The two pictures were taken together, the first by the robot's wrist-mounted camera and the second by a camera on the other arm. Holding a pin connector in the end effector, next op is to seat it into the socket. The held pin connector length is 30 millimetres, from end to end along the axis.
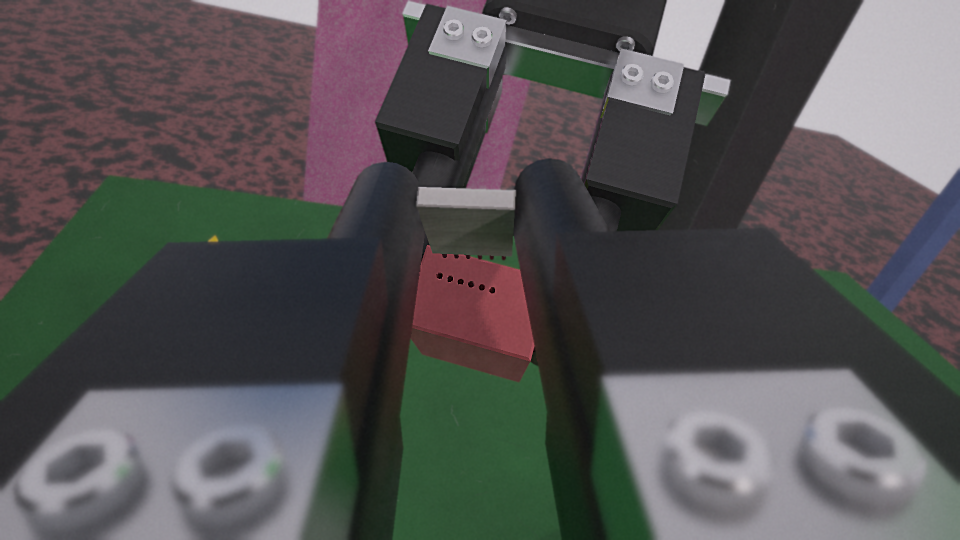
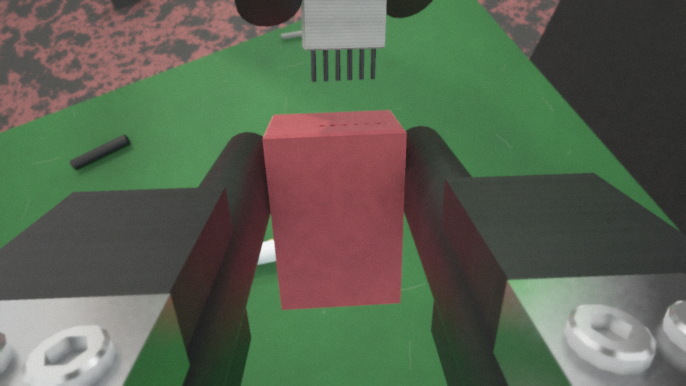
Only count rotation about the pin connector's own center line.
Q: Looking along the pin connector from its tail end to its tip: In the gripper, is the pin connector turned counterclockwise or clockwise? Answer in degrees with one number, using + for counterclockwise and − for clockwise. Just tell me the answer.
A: -5
